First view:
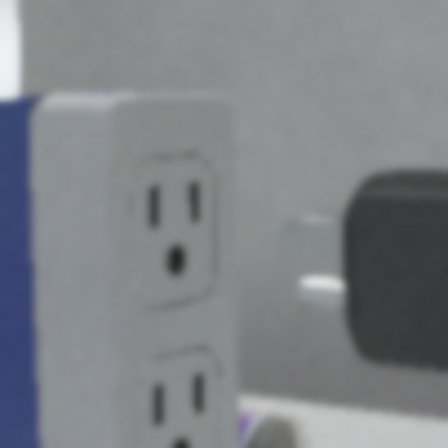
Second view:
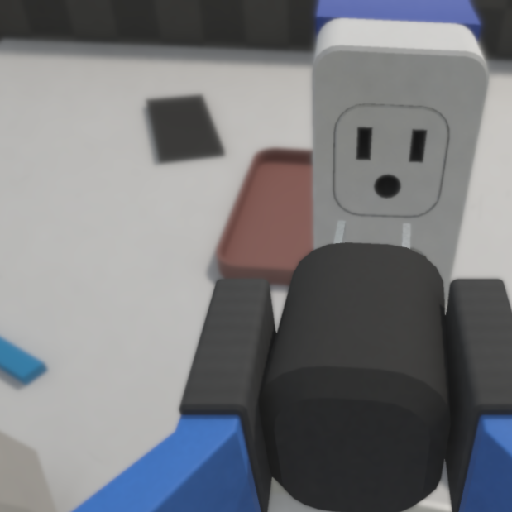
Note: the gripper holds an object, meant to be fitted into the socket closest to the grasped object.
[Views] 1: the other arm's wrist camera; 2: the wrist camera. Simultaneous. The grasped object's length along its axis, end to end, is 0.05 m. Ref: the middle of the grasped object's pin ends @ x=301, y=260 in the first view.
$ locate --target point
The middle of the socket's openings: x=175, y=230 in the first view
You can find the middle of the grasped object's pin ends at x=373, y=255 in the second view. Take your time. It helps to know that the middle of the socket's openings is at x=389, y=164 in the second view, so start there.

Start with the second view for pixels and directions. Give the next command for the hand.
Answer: Swing the object's rear end 4° right, pivoting on its leading end. Roll it 3° clockwise, as seen from its rear end. Shift the object 4.5 mm right and 3.1 mm toward the camera. Then guide it straight in.

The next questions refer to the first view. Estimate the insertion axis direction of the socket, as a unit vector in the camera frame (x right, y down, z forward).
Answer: [-0.79, -0.04, 0.61]

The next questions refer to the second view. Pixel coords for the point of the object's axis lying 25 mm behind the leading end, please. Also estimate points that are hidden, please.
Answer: x=364, y=339

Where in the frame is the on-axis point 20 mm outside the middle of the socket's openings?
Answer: x=392, y=209

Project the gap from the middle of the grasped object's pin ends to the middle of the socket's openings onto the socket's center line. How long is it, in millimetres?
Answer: 32.3 mm

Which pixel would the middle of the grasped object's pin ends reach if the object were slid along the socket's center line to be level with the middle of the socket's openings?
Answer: x=371, y=177

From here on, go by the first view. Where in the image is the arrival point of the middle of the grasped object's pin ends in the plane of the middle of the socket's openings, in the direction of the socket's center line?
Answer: x=162, y=251
